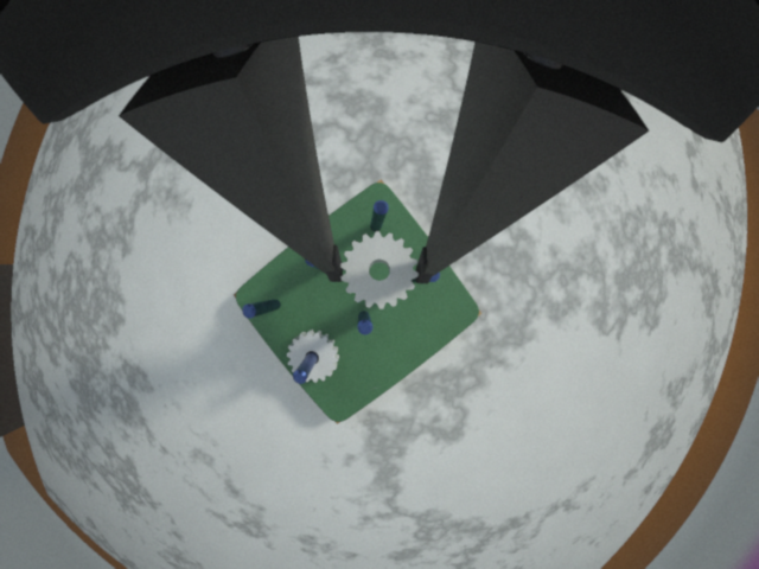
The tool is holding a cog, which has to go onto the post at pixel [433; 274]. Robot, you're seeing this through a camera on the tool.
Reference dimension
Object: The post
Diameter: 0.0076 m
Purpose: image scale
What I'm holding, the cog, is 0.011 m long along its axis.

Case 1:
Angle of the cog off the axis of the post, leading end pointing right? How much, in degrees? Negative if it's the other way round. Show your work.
Leading end at (379, 272)
10 mm back along its center line: (379, 270)
If it were straight, that would be at (380, 271)
The difference has a component of 1.3 px left
At about 2.3 px/mm, that's 1.3 / 2.3 = 0.6 mm
Its rear end leans asin(0.6 / 10) = 3° that way, so its leading end points right
Answer: 3
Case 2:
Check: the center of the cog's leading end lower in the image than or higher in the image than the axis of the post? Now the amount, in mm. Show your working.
Leading end at (379, 272), post at (433, 274)
Gap along the axis ≈ 5.4 mm
Pushed straight on, it lands at (378, 272)
Its miss has a component of 1.5 px toward the top of the picture
Scale that way ≈ 2.03 px/mm
Offset = 1.5 / 2.03 = 0.7 mm
Answer: 0.7 mm higher
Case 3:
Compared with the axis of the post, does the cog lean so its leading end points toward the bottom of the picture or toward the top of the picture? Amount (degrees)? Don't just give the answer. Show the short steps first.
Leading end at (379, 272)
10 mm back along its center line: (379, 270)
If it were straight, that would be at (380, 271)
The difference has a component of 1.3 px toward the top of the picture
At about 2.3 px/mm, that's 1.3 / 2.3 = 0.6 mm
Its rear end leans asin(0.6 / 10) = 3° that way, so its leading end points toward the bottom of the picture
Answer: 3 degrees down
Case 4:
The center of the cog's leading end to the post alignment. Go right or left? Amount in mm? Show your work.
Leading end at (379, 272), post at (433, 274)
Gap along the axis ≈ 5.4 mm
Pushed straight on, it lands at (378, 272)
Its miss has a component of 55.0 px left
Scale that way ≈ 2.01 px/mm
Offset = 55.0 / 2.01 = 27.4 mm
Answer: 27.4 mm right
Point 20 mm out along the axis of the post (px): (444, 273)
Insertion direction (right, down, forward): [-0.08, -0.02, 1.00]
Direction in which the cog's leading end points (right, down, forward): [-0.02, 0.03, 1.00]
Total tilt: 5 degrees
